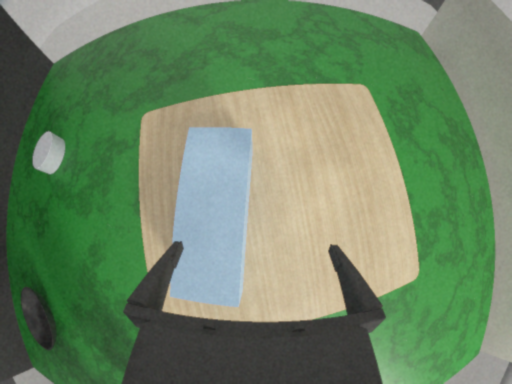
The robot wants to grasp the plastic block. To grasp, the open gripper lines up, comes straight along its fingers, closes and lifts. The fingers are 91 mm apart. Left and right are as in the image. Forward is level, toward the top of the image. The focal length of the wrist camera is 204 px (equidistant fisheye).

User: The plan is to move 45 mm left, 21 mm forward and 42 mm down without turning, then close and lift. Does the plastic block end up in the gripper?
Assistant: Yes
